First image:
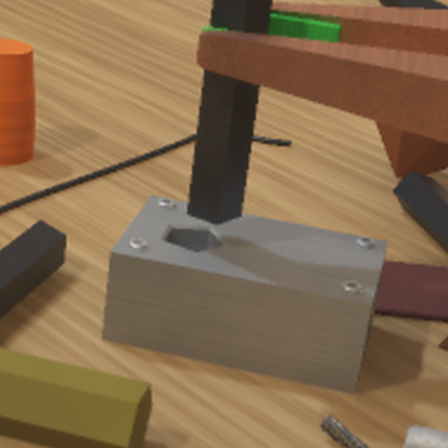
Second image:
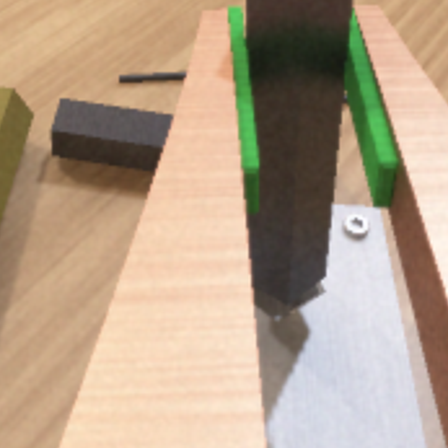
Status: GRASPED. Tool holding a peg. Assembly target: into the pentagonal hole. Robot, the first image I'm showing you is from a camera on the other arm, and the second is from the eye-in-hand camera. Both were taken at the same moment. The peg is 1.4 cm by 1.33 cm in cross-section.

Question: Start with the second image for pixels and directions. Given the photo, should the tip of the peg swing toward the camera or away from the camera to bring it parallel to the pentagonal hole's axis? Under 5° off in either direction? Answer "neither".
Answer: neither
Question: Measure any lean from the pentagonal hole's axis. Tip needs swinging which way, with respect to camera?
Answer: Toward the camera.
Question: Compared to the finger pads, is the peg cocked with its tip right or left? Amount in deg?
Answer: 0.0°
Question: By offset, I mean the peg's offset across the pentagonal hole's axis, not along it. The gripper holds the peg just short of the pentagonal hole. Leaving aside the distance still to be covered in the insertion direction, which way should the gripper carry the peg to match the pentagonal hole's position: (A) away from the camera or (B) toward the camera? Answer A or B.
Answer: A
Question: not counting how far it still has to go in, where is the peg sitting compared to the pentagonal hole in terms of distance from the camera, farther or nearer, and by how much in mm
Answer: nearer, 3.9 mm
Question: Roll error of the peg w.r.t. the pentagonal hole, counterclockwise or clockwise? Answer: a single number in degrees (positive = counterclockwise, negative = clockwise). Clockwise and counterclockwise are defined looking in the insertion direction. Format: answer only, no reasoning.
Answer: 2.9
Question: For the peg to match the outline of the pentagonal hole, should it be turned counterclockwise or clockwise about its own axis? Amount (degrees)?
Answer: clockwise, 2.9°
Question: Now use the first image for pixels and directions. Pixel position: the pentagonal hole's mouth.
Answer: (193, 237)
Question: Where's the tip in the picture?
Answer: (212, 211)
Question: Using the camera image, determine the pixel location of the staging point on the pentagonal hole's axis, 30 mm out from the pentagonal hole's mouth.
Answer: (207, 126)
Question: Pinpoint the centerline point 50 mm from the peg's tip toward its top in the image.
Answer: (237, 24)
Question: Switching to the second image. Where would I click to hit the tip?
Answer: (283, 266)
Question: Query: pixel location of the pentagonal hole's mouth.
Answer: (275, 275)
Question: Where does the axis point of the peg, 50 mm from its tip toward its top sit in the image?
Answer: (294, 39)
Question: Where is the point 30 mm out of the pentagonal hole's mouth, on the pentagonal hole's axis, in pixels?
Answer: (295, 157)
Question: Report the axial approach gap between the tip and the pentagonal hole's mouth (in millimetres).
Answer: 7.9 mm
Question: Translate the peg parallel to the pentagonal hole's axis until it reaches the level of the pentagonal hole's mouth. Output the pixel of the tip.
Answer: (278, 295)
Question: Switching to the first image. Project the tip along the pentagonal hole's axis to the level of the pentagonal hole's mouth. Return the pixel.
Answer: (209, 239)
